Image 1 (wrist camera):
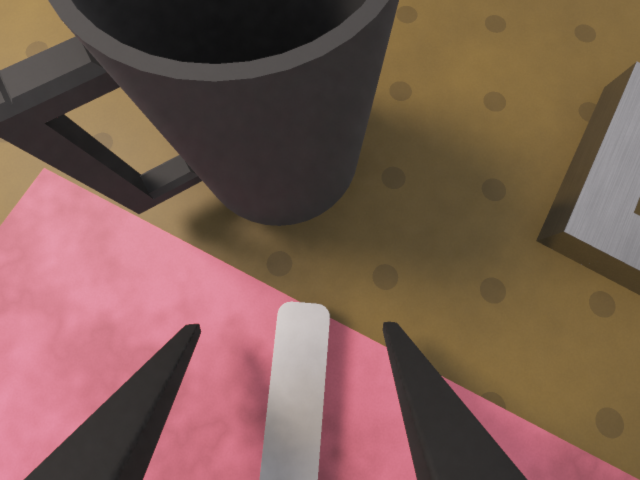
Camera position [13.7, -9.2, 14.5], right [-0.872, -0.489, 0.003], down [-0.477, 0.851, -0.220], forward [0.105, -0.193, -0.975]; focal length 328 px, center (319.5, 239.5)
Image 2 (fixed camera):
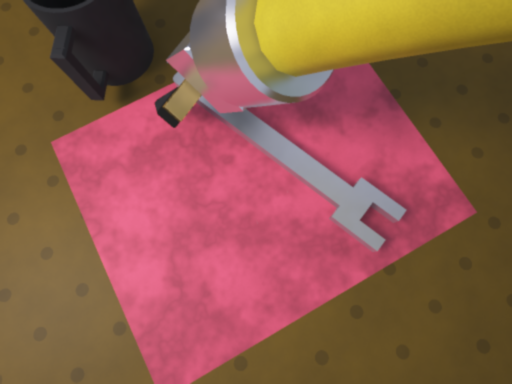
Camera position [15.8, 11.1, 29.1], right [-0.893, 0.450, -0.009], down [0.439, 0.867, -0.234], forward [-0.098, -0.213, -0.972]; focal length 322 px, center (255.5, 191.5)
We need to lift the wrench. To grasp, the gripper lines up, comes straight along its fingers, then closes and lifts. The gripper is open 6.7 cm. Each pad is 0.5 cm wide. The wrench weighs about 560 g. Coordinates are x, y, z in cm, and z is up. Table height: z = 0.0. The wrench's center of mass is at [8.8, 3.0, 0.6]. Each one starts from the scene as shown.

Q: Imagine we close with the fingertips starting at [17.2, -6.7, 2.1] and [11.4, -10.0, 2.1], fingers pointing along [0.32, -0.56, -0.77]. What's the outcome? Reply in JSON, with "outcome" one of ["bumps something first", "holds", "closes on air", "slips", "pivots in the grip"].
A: {"outcome": "closes on air"}

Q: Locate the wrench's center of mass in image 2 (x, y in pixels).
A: [287, 155]

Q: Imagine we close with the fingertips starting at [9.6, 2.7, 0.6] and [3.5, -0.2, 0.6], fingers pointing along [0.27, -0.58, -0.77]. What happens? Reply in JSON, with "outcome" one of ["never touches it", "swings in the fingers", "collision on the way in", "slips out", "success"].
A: {"outcome": "collision on the way in"}

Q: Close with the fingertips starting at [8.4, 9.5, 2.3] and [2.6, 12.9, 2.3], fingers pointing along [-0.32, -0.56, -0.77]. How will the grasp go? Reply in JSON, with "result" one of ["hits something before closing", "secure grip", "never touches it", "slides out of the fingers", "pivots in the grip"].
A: {"result": "never touches it"}

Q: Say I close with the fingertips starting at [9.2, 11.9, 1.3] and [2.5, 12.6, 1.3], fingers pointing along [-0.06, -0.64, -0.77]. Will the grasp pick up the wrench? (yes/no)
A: no

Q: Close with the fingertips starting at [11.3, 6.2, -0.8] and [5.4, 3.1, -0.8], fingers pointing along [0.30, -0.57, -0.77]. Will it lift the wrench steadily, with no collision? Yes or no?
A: No

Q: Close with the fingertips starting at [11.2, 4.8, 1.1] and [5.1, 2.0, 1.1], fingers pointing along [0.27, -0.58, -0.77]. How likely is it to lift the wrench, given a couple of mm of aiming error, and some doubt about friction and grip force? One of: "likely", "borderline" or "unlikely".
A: borderline

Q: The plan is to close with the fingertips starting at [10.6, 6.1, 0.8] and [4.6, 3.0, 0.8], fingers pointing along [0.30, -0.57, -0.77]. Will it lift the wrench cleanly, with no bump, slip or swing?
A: Yes.
